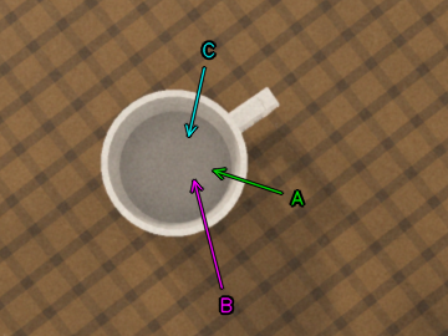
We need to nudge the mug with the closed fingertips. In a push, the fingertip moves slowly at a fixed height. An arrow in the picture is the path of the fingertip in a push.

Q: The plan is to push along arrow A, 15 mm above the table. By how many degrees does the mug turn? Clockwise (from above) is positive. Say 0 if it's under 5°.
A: 0
